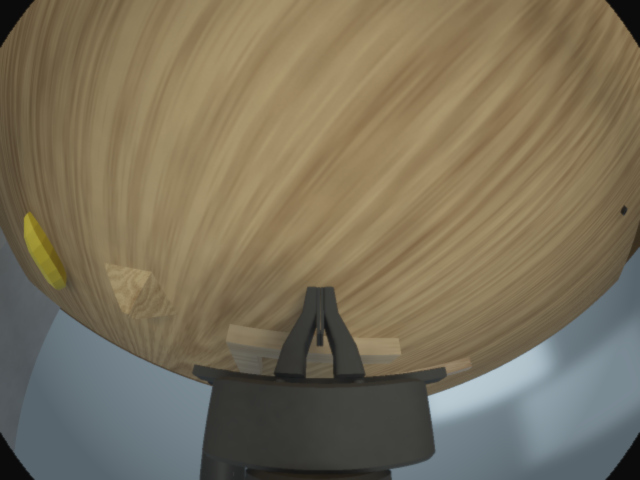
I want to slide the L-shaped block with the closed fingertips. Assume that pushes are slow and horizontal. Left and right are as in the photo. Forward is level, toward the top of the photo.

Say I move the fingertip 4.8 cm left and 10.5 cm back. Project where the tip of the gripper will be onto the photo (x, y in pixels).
(272, 352)

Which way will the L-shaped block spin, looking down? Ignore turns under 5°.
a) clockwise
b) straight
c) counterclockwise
c

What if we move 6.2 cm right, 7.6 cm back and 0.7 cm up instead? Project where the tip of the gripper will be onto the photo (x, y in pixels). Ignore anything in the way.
(389, 347)

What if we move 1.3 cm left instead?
(299, 295)
